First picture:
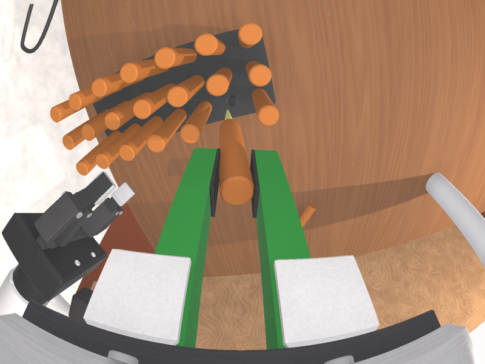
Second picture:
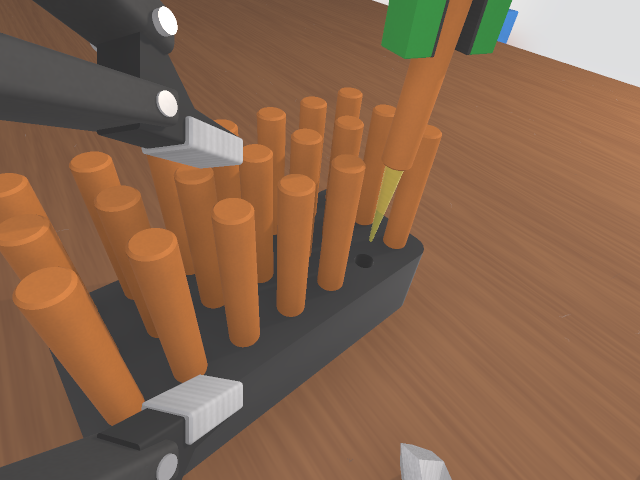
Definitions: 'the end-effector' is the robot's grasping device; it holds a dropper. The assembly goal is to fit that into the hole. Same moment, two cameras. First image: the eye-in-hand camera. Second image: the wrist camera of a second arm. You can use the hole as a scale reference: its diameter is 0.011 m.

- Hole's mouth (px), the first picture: (231, 100)
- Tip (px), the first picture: (227, 110)
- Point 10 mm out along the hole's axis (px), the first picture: (231, 103)
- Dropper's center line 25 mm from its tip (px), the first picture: (228, 119)
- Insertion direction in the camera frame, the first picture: [-0.01, -0.55, 0.83]
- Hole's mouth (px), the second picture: (364, 260)
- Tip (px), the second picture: (370, 240)
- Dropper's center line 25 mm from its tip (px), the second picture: (383, 201)
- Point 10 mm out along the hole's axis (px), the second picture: (367, 248)
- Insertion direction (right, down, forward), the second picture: [-0.08, 0.73, 0.68]
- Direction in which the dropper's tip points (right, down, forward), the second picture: [-0.16, 0.75, 0.65]
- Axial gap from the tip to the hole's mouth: 20.2 mm
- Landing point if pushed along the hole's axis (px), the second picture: (363, 267)
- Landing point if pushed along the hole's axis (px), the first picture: (228, 105)
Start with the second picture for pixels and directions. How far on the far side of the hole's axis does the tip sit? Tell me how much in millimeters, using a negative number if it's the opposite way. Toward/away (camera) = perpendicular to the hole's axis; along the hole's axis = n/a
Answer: -5.0
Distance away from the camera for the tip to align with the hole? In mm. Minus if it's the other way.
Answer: 5.0
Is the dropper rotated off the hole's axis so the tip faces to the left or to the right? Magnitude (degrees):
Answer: Left, 3.6°
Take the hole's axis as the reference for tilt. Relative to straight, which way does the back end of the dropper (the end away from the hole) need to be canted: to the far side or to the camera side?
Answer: Camera side
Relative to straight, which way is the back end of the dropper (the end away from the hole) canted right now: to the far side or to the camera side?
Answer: Far side
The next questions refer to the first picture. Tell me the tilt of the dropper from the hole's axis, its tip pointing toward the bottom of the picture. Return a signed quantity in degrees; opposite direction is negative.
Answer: -0.4
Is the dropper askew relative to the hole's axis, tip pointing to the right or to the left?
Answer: Left
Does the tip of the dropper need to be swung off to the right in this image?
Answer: Yes.
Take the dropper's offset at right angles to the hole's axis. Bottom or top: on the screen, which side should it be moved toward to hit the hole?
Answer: top
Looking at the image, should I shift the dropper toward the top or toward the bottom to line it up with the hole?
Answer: Shift it toward the top of the image.
